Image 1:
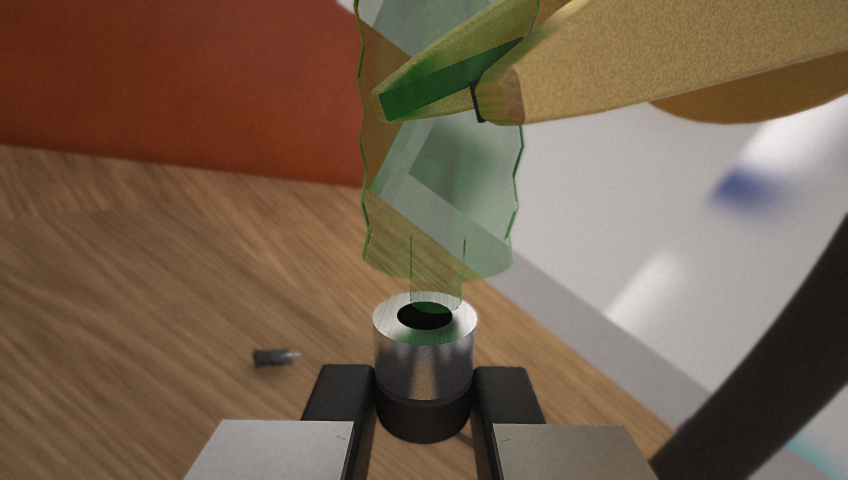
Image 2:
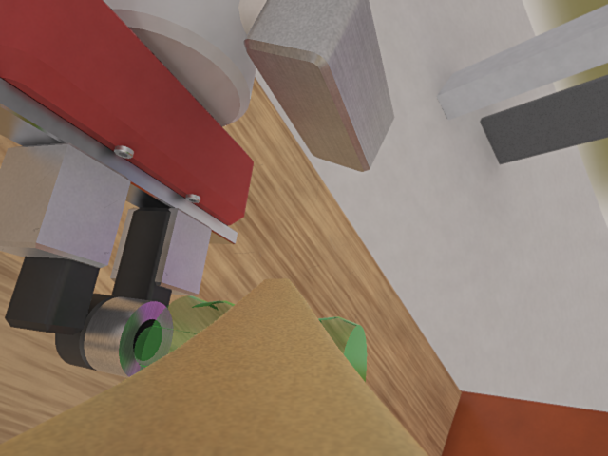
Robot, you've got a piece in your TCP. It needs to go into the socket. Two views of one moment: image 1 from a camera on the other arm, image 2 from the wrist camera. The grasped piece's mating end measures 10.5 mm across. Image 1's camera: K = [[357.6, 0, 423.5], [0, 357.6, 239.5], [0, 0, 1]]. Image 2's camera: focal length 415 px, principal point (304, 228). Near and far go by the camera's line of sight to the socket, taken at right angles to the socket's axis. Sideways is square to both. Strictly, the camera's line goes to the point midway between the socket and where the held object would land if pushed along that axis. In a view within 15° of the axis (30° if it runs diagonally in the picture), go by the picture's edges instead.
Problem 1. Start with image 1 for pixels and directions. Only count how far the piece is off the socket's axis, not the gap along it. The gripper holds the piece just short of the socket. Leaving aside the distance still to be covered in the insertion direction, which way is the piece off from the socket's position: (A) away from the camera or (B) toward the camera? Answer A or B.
A
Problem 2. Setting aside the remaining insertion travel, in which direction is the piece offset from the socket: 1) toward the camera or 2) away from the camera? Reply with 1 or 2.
2
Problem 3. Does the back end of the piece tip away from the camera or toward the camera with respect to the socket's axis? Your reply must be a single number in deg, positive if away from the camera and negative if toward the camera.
+1
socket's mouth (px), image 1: (424, 314)
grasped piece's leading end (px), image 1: (435, 301)
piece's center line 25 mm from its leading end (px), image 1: (439, 176)
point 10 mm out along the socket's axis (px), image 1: (425, 268)
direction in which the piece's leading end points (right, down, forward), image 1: [-0.02, 0.95, 0.30]
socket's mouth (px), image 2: (148, 339)
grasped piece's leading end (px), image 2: (148, 345)
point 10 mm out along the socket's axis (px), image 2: (178, 345)
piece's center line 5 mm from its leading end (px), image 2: (163, 348)
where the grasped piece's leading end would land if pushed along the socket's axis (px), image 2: (141, 344)
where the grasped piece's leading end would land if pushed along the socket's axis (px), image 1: (435, 311)
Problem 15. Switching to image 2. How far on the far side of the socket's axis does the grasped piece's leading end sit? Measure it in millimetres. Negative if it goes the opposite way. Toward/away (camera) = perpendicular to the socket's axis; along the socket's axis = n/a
-2.1
